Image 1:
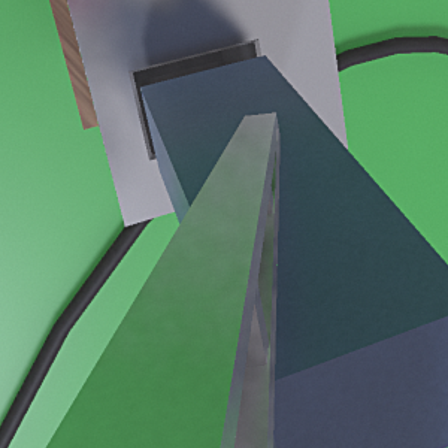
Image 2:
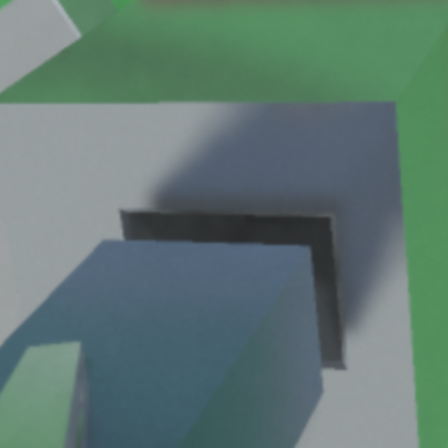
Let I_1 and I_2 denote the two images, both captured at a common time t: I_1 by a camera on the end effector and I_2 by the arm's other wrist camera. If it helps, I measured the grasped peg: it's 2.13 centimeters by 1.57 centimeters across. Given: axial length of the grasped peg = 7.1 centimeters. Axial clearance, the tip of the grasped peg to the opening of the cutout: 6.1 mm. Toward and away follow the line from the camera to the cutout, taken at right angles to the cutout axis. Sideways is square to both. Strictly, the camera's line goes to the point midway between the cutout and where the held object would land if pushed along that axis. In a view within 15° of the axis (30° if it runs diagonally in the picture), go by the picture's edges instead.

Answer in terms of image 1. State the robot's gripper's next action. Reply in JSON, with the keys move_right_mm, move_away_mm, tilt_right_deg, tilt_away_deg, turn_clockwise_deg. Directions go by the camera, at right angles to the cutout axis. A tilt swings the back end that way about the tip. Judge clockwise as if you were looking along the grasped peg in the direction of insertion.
{"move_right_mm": -0.1, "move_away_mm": 0.0, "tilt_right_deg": 0, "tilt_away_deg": 0, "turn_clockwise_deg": 0}
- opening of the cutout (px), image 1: (204,99)
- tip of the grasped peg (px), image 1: (212,113)
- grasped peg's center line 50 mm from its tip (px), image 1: (309,279)
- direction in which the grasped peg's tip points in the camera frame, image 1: [-0.35, -0.31, 0.88]
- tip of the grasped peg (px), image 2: (212,315)
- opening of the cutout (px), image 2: (232,288)
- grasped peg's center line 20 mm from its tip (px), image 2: (138,418)
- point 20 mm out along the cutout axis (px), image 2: (163,384)
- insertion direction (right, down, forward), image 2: [0.35, -0.39, 0.85]
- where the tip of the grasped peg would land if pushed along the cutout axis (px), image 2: (232,288)
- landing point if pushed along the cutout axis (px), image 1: (204,99)
